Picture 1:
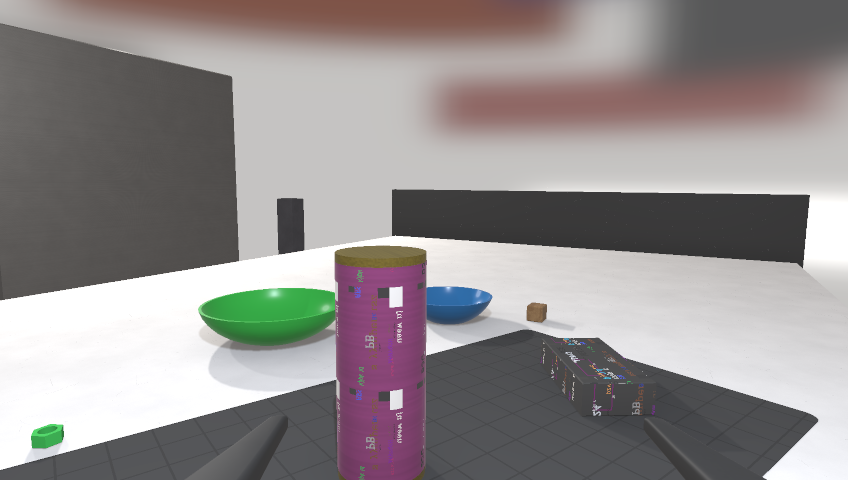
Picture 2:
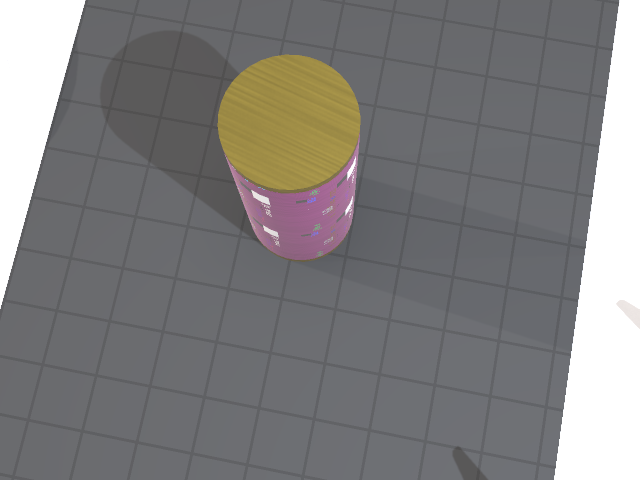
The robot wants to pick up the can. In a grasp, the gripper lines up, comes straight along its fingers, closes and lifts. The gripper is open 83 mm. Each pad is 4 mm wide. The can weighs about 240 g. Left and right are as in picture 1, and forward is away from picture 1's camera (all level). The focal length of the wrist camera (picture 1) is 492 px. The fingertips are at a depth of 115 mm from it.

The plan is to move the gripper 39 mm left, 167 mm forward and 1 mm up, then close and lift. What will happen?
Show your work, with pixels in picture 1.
Open fingertips: (299, 278) and (444, 279)
Their height above the table: 119 mm
Way in: clear.
The fingers overlap it by 20 mm from their tips.
Width at the pads: 50 mm
Once gripped, the pads press on it about 15° from head-on.
Weight: about 240 g
Center of mass: (381, 363)
The pads can hold that.
Answer: It's held firmly, and lifts cleanly.

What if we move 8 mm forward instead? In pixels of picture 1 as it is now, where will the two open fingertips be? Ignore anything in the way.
(297, 406) and (628, 408)

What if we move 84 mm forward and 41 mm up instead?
(343, 221) and (555, 222)

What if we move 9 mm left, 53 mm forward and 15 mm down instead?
(303, 389) and (545, 391)

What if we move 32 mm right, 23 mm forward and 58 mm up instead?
(427, 172) and (739, 174)

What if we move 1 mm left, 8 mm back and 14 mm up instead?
(271, 377) and (658, 379)

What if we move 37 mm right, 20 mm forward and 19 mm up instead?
(442, 318) and (750, 319)

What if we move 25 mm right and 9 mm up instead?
(396, 385) and (755, 387)

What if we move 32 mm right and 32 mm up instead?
(427, 288) and (794, 290)
